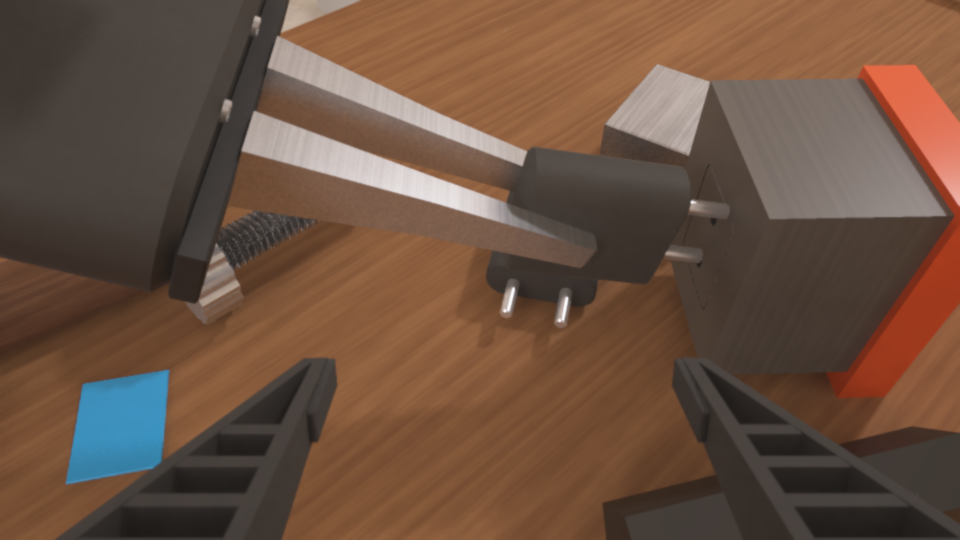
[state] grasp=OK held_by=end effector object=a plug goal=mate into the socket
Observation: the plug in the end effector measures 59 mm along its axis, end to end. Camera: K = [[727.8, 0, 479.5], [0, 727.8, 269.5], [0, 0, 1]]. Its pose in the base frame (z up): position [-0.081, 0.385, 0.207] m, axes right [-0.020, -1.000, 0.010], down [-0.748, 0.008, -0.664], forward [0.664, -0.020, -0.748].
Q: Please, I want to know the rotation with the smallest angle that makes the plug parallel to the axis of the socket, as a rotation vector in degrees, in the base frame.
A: [-10, 0, 1]

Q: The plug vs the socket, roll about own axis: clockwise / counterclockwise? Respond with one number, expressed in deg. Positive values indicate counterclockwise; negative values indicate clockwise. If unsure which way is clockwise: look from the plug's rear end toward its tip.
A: -0.9

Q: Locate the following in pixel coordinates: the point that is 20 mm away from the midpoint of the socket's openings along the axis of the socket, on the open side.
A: [642, 239]

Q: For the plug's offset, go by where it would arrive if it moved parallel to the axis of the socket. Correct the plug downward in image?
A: Yes

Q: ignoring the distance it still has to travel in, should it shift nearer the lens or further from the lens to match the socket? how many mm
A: further from the lens, 13 mm

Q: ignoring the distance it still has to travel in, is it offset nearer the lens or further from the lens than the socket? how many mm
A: nearer the lens, 13 mm

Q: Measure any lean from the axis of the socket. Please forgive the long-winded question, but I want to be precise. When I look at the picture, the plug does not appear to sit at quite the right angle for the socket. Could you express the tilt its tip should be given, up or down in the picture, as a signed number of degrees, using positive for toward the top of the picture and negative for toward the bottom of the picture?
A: +7.6°

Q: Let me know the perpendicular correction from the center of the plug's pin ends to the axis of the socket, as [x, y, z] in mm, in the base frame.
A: [8.0, 0.1, -9.8]

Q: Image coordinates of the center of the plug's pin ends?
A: [713, 234]

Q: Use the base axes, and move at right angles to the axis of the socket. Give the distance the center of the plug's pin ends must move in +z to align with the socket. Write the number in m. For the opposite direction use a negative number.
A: -0.010

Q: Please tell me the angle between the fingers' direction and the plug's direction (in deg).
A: 13.3

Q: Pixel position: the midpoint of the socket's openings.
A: [706, 238]

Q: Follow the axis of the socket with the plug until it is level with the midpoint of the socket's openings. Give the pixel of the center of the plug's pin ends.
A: [720, 234]

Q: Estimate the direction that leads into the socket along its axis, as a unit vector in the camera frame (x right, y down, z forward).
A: [1.00, -0.02, 0.03]

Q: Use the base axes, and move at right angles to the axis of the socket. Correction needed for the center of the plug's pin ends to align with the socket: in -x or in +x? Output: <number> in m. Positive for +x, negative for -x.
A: 0.008

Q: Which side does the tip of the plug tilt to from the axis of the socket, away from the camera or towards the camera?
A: away

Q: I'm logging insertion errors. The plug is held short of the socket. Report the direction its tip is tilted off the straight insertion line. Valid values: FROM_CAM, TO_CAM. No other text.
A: FROM_CAM
